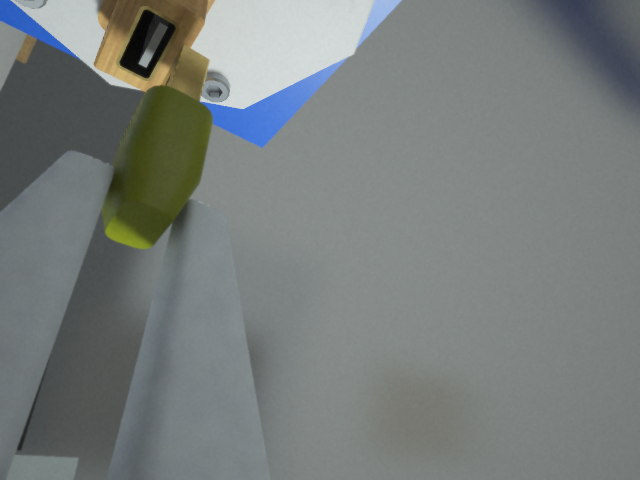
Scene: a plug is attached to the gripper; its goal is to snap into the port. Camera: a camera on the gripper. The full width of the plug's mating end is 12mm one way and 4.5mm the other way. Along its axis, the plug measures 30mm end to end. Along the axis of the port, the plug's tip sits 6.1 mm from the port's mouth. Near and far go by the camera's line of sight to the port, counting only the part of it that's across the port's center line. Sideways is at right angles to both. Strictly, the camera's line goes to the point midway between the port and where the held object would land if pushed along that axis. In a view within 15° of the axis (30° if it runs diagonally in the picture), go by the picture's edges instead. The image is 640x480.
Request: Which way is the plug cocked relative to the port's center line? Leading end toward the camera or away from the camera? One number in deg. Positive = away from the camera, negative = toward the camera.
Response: 0.7
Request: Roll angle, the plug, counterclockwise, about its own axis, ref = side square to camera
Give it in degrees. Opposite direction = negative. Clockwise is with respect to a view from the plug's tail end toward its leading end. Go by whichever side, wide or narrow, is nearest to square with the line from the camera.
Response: -10.2
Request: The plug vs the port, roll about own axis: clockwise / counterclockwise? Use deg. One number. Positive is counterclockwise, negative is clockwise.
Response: 1.1
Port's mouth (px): (146,46)
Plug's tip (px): (181,77)
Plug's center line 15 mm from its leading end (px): (162,143)
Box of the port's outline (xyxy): [118, 7, 177, 79]
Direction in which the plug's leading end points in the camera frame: [0.02, -0.83, 0.56]
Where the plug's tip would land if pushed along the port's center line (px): (186,53)
